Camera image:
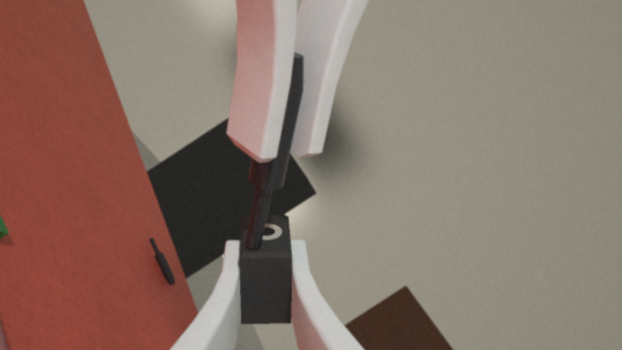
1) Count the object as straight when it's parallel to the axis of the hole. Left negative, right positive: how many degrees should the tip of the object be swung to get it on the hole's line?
11°

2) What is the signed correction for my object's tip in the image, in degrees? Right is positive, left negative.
11°

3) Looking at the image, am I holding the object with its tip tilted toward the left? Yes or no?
Yes

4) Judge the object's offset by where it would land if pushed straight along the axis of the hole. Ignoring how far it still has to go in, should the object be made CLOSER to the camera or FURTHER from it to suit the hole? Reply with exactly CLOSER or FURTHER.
FURTHER

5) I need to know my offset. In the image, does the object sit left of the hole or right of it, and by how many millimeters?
Left of it, 4 mm

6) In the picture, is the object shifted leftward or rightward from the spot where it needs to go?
It's shifted leftward.
